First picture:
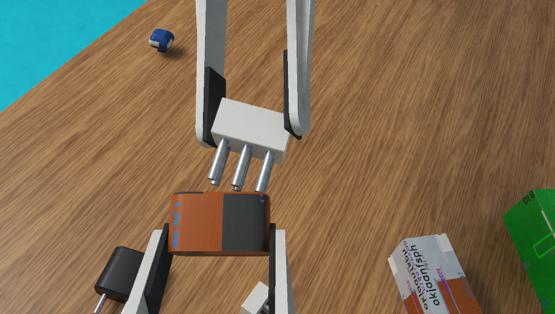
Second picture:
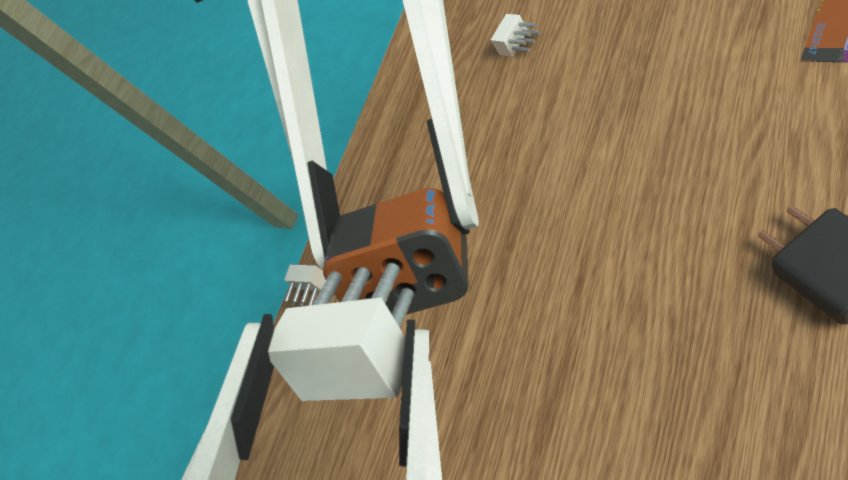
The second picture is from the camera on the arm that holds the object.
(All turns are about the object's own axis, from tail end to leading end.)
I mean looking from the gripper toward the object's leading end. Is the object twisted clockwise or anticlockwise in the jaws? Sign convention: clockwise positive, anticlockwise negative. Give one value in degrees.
-26

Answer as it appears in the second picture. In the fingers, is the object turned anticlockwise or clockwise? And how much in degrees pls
Anticlockwise, 26°
